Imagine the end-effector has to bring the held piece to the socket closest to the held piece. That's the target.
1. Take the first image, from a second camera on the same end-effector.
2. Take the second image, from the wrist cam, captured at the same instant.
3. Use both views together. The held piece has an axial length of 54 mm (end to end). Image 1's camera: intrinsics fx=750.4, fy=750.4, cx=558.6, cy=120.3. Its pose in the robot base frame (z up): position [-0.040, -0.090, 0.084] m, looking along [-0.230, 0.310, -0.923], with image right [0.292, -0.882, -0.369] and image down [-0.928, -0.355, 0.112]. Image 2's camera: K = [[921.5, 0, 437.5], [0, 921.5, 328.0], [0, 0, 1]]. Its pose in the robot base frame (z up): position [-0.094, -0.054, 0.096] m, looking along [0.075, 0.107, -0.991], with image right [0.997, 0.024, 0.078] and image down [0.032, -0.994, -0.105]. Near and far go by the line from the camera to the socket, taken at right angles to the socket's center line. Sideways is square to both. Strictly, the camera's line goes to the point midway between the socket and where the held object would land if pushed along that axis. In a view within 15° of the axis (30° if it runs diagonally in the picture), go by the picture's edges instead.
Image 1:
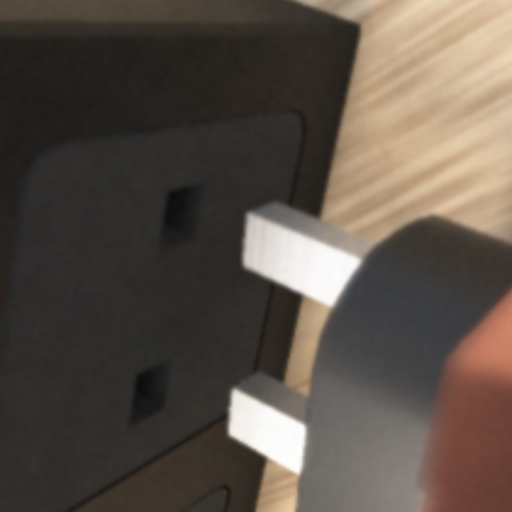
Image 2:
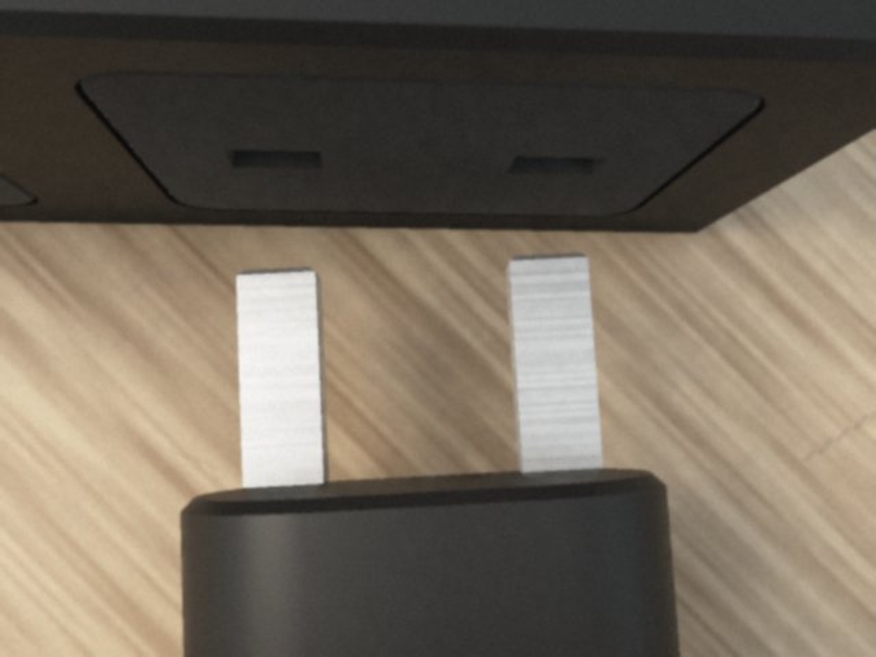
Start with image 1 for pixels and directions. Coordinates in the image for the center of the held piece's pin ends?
[248, 319]
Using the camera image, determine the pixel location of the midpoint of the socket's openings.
[166, 307]
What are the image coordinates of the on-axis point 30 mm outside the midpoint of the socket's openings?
[387, 433]
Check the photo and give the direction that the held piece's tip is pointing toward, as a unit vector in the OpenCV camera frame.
[-0.90, -0.28, 0.33]
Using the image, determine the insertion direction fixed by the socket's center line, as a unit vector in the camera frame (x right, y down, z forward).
[-0.89, -0.33, 0.32]
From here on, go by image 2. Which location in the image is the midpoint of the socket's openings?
[417, 162]
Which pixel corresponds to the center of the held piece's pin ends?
[412, 264]
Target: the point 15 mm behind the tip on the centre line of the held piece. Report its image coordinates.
[422, 447]
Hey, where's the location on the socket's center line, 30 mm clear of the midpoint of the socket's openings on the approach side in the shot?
[416, 553]
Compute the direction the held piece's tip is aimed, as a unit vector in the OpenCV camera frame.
[-0.05, -0.99, 0.11]
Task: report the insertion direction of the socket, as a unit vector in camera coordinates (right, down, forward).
[0.00, -0.99, 0.11]
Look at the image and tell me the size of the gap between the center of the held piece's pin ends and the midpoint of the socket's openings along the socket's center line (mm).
7
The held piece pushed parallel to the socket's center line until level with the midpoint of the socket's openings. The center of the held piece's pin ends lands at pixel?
[412, 179]
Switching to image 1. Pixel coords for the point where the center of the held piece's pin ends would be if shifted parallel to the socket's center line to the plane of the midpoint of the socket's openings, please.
[201, 293]
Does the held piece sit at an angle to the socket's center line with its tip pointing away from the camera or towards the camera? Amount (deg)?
2° away
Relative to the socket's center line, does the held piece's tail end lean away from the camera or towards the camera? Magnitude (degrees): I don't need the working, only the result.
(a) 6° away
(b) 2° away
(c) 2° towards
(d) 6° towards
c
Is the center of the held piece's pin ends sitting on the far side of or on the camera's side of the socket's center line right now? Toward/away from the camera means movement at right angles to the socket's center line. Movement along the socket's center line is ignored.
Far side
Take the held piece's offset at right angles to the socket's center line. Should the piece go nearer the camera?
Yes
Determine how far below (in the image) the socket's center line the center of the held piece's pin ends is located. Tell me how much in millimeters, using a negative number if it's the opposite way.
-3
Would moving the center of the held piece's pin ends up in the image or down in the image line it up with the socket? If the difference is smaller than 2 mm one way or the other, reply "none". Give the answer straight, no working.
Down
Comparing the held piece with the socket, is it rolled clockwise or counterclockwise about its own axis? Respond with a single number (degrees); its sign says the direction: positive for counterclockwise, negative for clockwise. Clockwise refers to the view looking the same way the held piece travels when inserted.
+4
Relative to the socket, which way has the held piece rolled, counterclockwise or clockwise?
Counterclockwise
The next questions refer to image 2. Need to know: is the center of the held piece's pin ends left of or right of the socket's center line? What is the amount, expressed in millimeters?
0 mm
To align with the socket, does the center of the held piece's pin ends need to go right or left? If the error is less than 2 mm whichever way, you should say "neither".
neither
